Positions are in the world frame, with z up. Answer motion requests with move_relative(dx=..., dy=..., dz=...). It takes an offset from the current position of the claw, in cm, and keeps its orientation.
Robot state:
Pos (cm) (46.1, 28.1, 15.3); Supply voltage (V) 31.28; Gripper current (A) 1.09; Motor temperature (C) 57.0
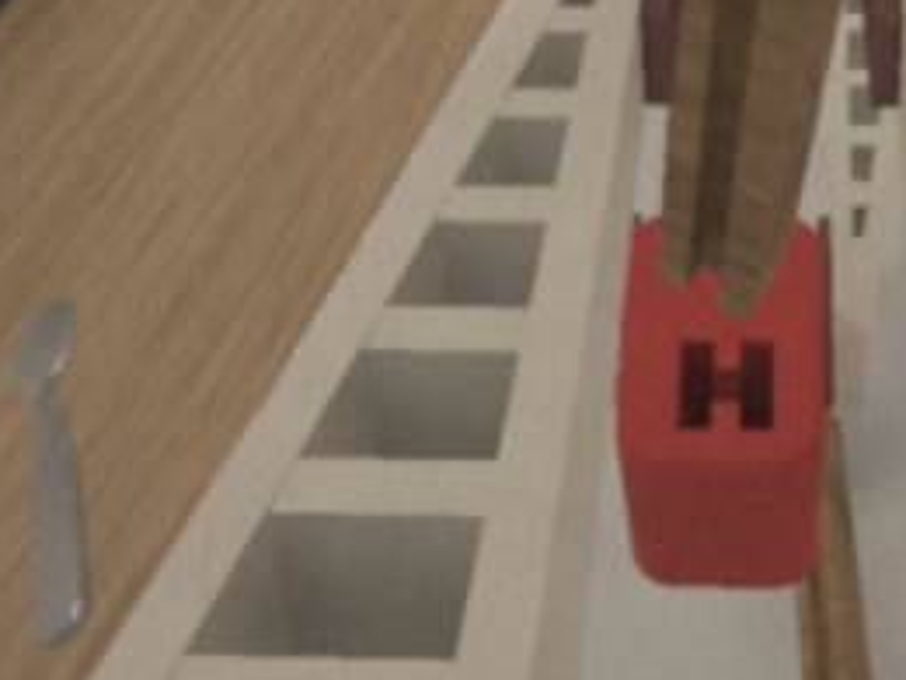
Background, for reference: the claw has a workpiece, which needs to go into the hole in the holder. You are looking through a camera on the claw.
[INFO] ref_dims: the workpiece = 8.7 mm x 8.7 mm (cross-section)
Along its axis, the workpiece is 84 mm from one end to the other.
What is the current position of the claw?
(46.1, 28.1, 15.3)
